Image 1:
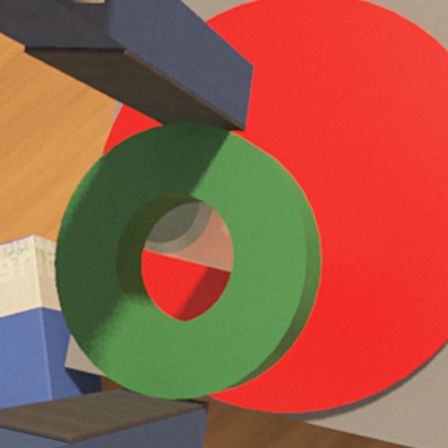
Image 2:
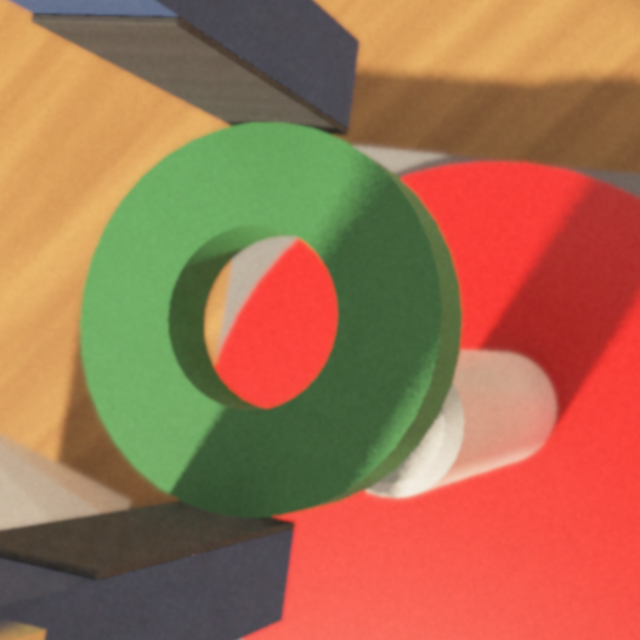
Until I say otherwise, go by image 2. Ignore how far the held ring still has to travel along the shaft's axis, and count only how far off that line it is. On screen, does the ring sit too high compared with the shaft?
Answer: Yes

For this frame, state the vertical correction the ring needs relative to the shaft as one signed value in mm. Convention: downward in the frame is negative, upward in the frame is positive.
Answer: -11.8 mm

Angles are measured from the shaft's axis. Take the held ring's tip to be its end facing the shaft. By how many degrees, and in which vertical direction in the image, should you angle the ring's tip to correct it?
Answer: 2° up

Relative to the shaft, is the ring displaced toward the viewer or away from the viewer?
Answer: Away from the viewer
